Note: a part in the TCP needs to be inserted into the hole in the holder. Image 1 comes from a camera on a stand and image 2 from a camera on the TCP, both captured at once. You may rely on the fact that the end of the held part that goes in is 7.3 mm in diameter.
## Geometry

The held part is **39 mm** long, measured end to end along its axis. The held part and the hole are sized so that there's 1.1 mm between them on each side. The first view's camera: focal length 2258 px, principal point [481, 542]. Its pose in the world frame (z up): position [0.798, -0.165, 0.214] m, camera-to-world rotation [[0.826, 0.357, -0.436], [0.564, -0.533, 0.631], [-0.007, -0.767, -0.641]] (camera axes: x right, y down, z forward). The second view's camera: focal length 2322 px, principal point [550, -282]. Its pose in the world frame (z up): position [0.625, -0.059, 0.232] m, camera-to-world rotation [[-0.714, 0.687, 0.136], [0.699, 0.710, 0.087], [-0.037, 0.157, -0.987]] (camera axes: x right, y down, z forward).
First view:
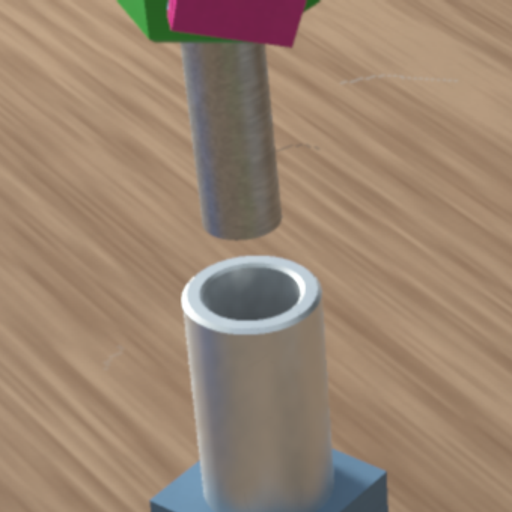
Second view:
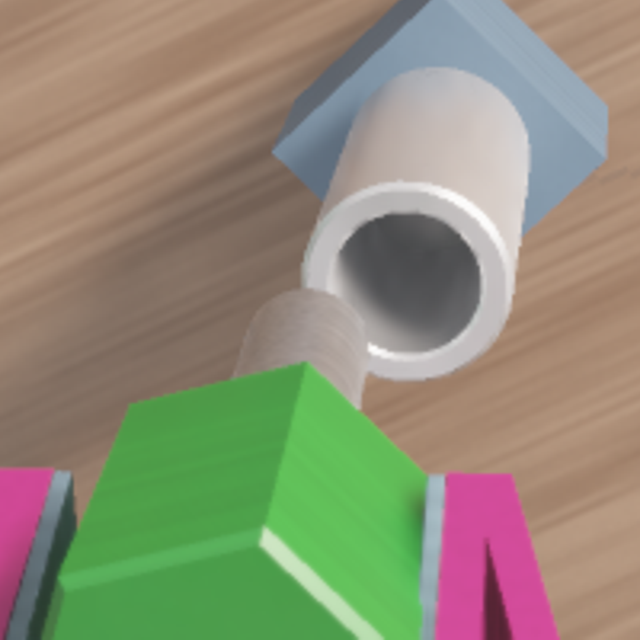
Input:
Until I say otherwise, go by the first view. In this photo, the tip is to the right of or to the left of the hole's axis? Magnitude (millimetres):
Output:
Left, 0.3 mm
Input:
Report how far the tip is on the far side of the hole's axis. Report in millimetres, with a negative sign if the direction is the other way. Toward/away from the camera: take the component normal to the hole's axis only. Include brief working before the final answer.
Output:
The first view: tip at [242, 220], hole at [251, 291]
The second view: tip at [307, 348], hole at [406, 285]
Let g be the gap along the axis, d the offset away from the first view's camera, and s the offset to the right in the first view
s ≈ -0.3 mm
In the first view it looks 6.5 mm out along the axis: 0.84 g + 0.55 d = 6.5
In the second view it looks -4.7 mm across the axis (right is positive): 0.99 d + 0.17 s = -4.7
Solving: g = 10.8 mm, d = -4.7 mm
Final answer: -4.7
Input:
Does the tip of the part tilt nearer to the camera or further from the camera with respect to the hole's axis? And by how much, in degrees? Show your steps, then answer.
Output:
If it were straight, the part would be seen about 58° from end-on
It's seen about 60° from end-on
Its tail end leans 60 - 58 = 2° further from the camera, so its tip points nearer to the camera
Final answer: Nearer, 2 deg
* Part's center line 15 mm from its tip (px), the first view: [225, 69]
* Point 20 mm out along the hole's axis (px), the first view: [235, 105]
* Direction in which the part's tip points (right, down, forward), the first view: [0.03, 0.79, 0.62]
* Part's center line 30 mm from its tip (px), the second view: [237, 617]
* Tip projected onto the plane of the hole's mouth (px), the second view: [331, 274]
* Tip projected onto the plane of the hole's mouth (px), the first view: [250, 319]
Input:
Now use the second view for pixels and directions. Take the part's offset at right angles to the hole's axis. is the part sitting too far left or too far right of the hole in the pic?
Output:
too far left
